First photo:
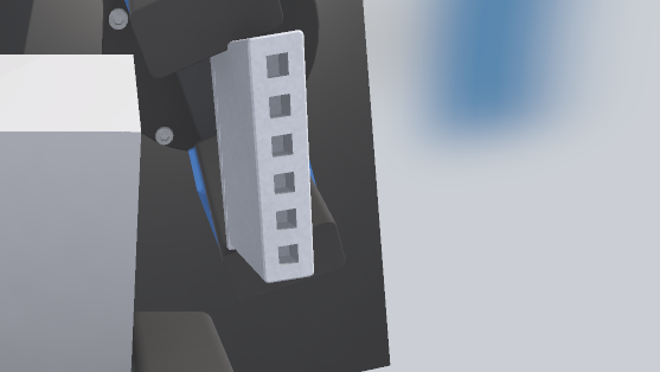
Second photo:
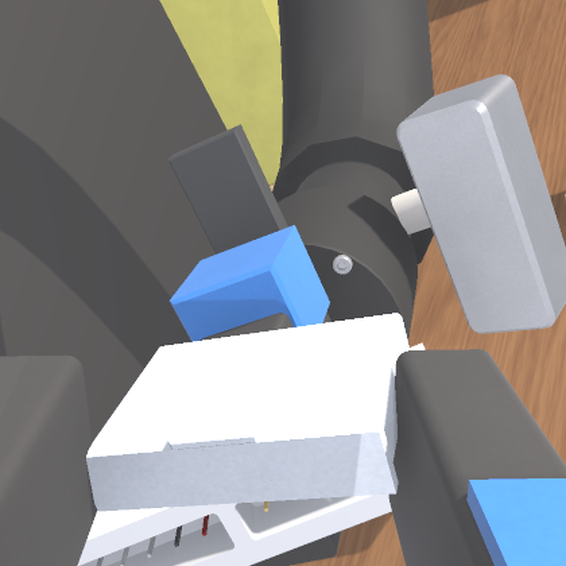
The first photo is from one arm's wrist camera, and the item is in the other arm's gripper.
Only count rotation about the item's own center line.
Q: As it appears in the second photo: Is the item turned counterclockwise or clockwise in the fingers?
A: counterclockwise
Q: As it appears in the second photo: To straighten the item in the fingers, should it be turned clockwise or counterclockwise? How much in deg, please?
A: 16° clockwise
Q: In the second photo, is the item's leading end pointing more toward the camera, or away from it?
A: away
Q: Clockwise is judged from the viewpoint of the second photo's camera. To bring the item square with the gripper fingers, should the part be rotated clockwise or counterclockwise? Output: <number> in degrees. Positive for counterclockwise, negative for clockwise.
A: -16
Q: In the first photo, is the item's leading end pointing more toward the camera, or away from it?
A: toward
